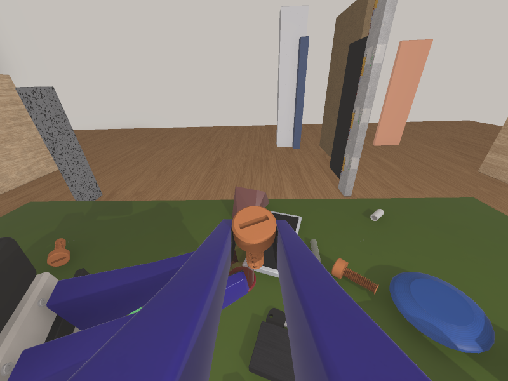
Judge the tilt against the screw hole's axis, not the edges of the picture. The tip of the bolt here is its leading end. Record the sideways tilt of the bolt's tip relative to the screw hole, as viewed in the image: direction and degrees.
Right, 2°
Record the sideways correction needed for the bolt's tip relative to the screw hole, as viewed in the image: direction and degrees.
Left, 2°
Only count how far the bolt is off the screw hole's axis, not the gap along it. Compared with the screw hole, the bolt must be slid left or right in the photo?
Left
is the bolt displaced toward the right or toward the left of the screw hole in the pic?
toward the right
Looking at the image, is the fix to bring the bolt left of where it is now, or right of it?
The fix is to bring it left.
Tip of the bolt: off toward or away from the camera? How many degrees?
Away, 16°
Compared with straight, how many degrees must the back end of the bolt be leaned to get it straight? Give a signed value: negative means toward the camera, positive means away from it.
+16°
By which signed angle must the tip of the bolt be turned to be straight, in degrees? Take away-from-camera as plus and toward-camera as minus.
-16°
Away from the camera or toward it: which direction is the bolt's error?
Toward the camera.
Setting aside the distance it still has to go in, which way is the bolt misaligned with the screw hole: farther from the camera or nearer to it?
Nearer
